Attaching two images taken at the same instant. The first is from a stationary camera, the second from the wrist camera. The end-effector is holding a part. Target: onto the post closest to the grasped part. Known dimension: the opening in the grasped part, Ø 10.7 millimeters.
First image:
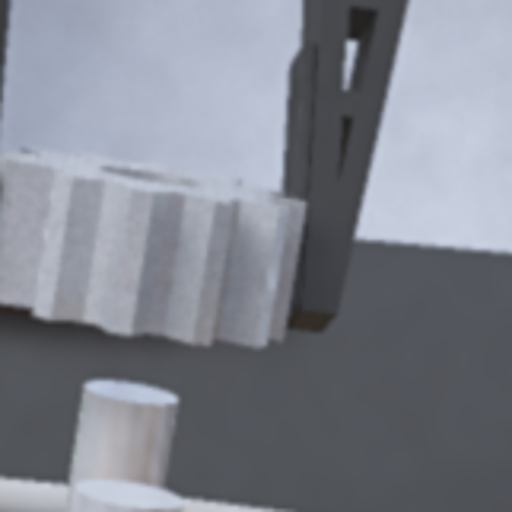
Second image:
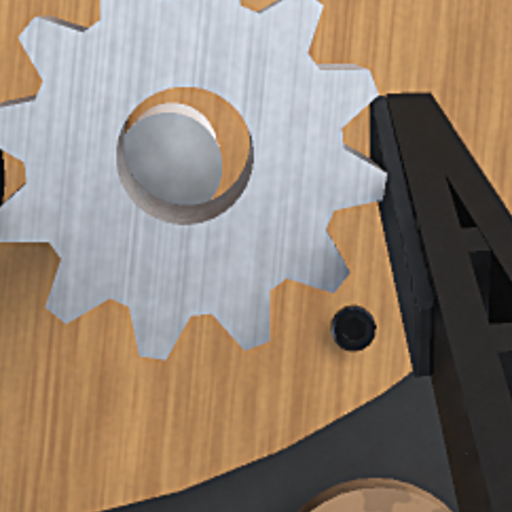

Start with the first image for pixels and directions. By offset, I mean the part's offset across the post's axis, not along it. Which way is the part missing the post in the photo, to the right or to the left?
It's missing it to the left.

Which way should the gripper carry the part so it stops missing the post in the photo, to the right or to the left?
It should carry it to the right.

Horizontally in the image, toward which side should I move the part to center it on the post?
The right.

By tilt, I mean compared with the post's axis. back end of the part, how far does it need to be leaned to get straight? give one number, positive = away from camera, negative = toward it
-2°

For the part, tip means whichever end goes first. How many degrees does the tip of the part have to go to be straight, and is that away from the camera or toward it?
2°, away from the camera

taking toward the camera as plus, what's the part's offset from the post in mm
+2.8 mm
